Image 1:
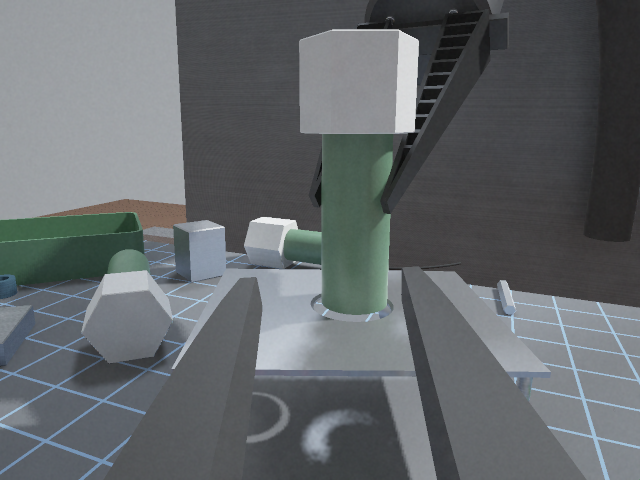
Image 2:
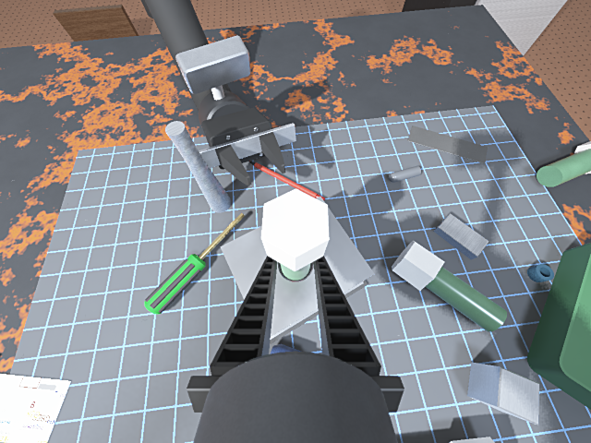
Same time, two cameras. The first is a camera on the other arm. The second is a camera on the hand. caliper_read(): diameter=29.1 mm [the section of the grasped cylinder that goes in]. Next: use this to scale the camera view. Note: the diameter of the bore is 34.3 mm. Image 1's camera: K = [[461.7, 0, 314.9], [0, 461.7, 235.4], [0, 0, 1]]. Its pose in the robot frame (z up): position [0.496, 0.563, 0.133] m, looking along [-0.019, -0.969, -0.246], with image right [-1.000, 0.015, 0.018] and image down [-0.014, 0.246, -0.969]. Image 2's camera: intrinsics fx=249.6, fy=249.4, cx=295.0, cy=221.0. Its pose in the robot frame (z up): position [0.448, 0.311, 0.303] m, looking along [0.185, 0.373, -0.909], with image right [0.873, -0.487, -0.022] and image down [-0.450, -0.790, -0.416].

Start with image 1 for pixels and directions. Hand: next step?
It's lined up and straight, so push it straight in.
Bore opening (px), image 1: (351, 304)
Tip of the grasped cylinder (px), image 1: (354, 301)
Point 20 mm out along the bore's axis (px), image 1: (353, 261)
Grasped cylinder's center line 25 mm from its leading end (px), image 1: (355, 247)
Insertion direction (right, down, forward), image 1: [-0.02, 0.97, 0.25]
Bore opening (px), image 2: (295, 263)
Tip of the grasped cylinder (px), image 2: (295, 265)
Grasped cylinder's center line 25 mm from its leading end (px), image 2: (295, 258)
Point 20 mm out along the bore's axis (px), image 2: (295, 258)
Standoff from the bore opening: 0.5 mm
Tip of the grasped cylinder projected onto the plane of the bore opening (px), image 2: (295, 265)
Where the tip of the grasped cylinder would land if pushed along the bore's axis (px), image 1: (354, 302)
